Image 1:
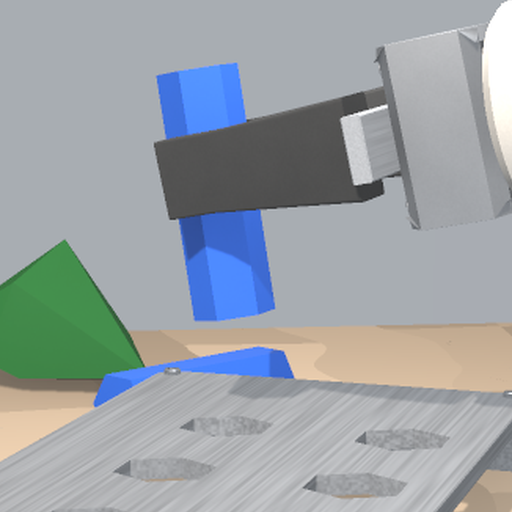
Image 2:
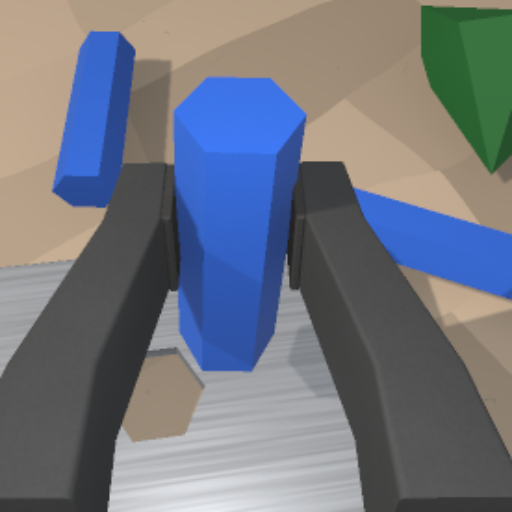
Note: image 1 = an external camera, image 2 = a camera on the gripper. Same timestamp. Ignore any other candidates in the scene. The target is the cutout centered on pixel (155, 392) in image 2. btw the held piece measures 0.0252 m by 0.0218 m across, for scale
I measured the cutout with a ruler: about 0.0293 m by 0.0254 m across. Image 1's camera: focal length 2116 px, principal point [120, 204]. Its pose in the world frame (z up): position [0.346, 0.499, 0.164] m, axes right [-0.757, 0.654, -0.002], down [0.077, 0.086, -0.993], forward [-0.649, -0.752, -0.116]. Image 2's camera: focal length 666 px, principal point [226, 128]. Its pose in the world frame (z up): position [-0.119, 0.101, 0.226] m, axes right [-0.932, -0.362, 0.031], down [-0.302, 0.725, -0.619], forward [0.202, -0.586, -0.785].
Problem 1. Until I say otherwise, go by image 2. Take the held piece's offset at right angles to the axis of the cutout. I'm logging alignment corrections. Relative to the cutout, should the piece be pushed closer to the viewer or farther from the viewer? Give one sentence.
It should be pushed closer to the viewer.
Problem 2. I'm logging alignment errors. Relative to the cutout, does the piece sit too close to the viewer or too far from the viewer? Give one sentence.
It sits too far from the viewer.
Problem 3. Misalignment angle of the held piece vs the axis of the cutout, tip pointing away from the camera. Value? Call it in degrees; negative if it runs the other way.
-10
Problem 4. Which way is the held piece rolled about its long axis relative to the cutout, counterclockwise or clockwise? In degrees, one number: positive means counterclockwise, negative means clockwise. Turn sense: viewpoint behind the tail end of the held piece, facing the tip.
-8
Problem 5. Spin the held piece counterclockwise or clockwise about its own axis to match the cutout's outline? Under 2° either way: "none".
counterclockwise
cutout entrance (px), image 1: [226, 425]
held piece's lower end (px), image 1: [235, 315]
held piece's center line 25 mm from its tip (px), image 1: [222, 234]
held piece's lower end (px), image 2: [226, 332]
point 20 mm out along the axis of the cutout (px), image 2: [151, 369]
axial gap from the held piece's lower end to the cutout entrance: 30.0 mm
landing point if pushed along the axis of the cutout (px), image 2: [223, 370]
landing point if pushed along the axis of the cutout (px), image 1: [234, 411]
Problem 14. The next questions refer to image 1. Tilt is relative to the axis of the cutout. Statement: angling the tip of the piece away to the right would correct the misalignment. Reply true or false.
false
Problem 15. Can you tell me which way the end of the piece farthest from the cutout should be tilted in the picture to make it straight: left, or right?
Right
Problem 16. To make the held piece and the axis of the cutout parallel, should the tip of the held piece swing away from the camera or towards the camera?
away
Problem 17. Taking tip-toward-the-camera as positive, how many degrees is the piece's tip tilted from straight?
4 degrees
